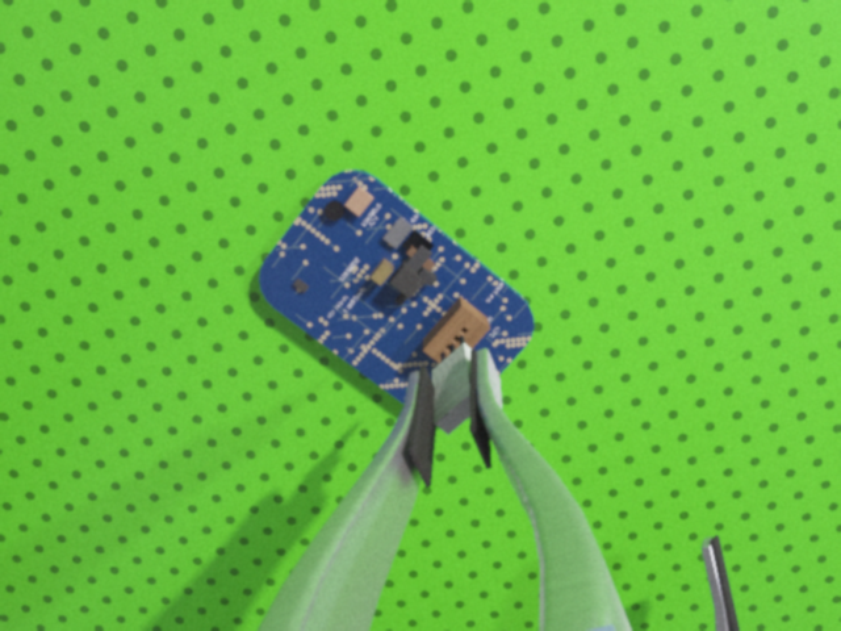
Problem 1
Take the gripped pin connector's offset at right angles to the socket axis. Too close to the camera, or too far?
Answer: Too close.
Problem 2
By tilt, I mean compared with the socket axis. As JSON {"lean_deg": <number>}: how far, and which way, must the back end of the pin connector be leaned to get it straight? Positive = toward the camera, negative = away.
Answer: {"lean_deg": 7}
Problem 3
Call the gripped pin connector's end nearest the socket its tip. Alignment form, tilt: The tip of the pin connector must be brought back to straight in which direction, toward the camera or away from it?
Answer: The tip must be brought back 7° away from the camera.
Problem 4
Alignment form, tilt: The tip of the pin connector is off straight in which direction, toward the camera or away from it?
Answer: The tip is off straight by 7° toward the camera.
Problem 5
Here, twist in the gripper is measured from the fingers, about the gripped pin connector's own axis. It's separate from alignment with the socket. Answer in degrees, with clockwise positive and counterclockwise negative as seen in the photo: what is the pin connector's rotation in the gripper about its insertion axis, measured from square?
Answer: -23°
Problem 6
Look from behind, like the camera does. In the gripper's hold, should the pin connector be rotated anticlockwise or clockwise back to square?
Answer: It should be rotated clockwise by 23 degrees.
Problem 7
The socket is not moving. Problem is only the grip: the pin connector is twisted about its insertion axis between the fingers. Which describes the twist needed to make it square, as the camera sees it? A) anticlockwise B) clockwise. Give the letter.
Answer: B
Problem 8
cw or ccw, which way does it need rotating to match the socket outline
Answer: ccw
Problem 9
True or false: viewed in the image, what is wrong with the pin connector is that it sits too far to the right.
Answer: False
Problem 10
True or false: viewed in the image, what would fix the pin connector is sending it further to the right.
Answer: True
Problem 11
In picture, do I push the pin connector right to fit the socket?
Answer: Yes
